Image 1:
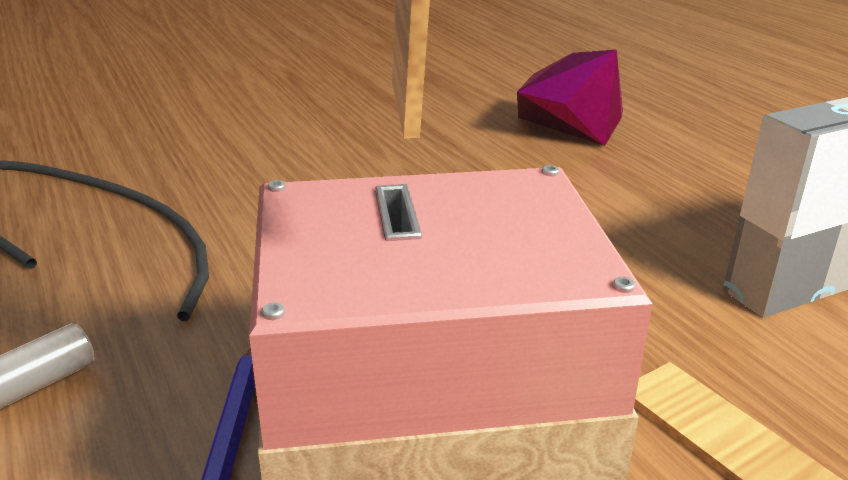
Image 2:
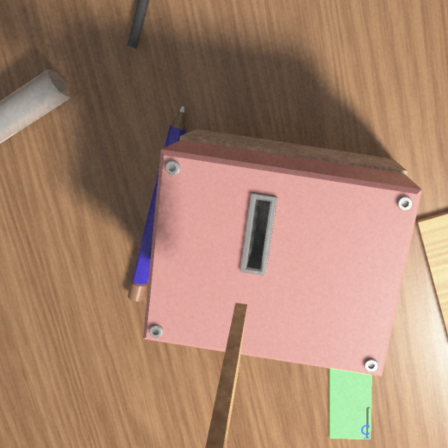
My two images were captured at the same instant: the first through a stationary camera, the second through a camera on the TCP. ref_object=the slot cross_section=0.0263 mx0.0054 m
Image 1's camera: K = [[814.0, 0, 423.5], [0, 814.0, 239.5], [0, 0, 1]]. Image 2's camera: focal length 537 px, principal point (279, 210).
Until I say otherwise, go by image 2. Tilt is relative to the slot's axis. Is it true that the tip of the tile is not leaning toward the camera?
No

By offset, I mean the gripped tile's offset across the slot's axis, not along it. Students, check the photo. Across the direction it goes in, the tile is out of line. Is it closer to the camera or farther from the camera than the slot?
Farther

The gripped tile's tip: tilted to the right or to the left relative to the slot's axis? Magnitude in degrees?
left, 3°

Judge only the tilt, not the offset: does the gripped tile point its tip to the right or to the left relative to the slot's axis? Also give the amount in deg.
left, 3°
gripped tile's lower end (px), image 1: (405, 110)
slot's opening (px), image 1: (397, 208)
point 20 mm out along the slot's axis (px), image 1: (396, 142)
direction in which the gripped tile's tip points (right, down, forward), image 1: [-0.06, 0.76, 0.65]
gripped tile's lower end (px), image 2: (237, 336)
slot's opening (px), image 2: (258, 235)
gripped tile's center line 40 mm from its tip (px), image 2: (218, 439)
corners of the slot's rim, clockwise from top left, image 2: (255, 199), (270, 201), (260, 270), (246, 267)
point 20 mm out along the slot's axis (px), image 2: (253, 252)
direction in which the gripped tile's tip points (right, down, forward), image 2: [0.04, -0.40, 0.91]
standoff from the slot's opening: 37.7 mm
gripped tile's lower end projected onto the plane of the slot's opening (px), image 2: (249, 290)
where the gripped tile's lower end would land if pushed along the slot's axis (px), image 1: (405, 247)
